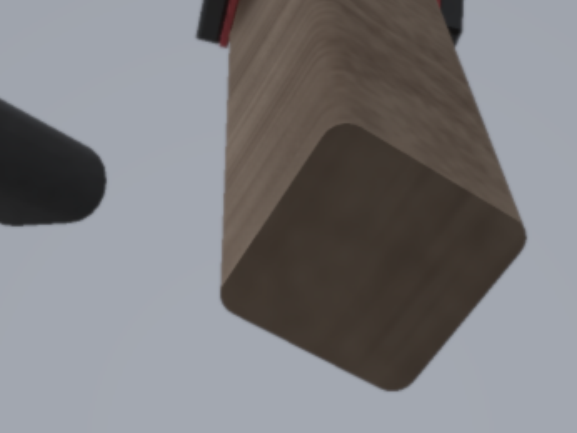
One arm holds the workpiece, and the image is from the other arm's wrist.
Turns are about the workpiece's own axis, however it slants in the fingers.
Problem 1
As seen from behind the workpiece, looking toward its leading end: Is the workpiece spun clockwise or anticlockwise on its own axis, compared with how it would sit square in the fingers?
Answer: Anticlockwise
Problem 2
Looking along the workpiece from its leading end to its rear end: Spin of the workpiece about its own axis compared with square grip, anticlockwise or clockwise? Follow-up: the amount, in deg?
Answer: Clockwise, 18.1 degrees
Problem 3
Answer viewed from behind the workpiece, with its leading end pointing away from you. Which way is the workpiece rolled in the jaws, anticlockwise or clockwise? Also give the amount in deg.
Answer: Anticlockwise, 18.1 degrees
